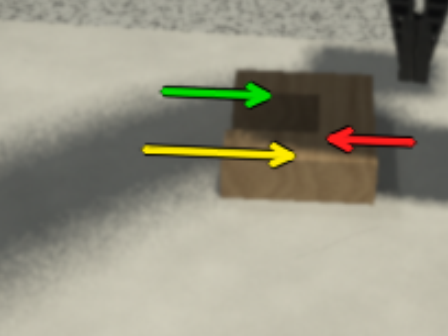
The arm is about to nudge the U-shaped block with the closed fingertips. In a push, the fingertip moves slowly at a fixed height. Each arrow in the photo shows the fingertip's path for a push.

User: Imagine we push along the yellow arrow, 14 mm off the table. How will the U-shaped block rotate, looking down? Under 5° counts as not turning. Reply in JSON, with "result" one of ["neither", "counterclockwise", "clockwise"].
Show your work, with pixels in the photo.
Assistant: The push goes from (146, 149) to (290, 155).
In the photo, it goes mostly right.
The center of mass is at (311, 133). Projected to the push's height, it's at (311, 124).
The push's line passes below the center of mass.
Pushing right, below the center of mass, turns it counterclockwise.
Answer: {"result": "counterclockwise"}
